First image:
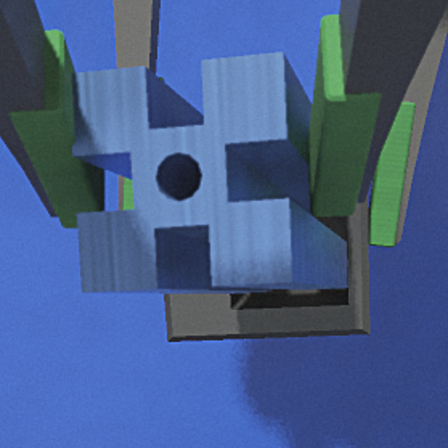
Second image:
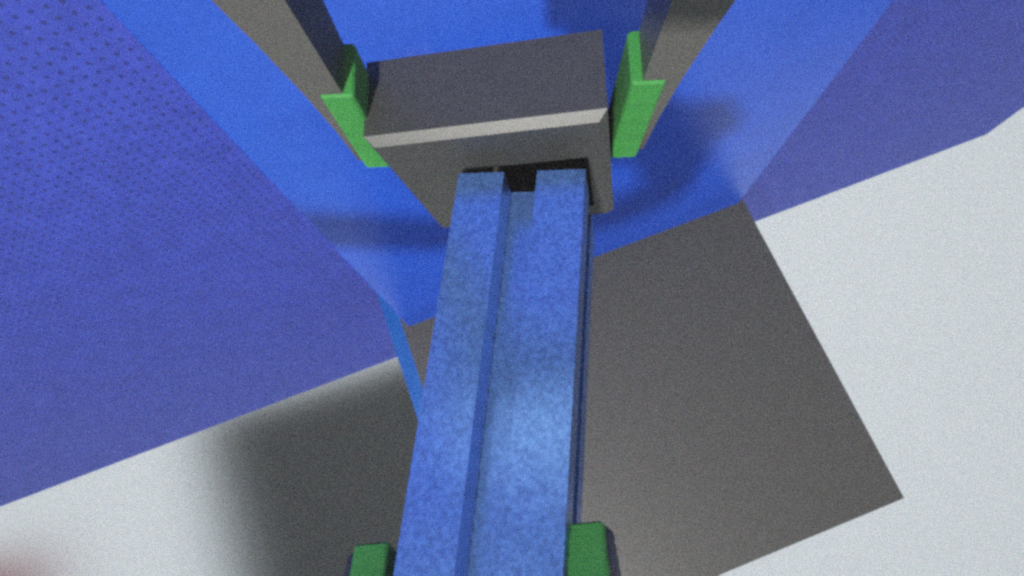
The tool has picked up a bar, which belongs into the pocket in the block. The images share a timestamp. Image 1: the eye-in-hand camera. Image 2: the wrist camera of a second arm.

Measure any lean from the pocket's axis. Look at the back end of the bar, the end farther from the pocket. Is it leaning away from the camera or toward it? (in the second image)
Toward it

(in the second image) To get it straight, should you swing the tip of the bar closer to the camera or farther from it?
closer

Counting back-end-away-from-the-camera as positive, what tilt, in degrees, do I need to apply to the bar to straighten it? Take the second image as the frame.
10.5 degrees

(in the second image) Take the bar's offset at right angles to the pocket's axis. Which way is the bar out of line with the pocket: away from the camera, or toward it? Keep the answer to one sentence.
It is out of line toward the camera.

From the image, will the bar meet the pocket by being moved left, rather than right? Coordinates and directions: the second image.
No

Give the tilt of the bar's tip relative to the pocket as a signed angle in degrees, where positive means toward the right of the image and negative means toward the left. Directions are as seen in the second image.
+6.4°

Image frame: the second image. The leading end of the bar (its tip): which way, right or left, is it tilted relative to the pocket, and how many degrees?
Right, 6.4°

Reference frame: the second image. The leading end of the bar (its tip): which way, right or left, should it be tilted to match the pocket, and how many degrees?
Left, 6.4°
